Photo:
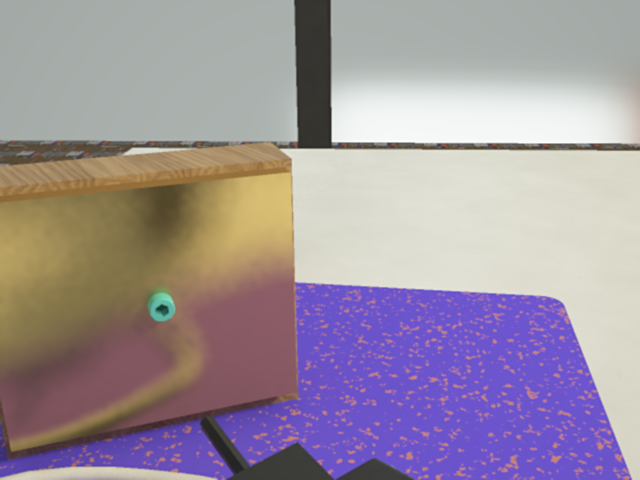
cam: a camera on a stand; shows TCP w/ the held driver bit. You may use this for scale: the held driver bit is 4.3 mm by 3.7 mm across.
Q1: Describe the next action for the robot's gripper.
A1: Tilt the held driver bit's back end 12 deg left and 4 deg towards the camera, pivoting on its tip. Twist it 7 deg clockwise, as seen from its back end. Shift the held driver bit 3 mm left. Then slide it straight in.
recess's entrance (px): [162, 310]
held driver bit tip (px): [206, 422]
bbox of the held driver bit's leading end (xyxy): [199, 415, 213, 428]
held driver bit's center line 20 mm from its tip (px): [240, 468]
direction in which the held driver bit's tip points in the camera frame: [-0.53, -0.32, 0.79]
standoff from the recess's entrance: 70 mm
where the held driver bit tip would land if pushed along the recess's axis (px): [169, 309]
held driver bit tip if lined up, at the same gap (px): [197, 424]
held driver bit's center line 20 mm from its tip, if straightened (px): [222, 470]
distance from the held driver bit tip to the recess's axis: 3 mm
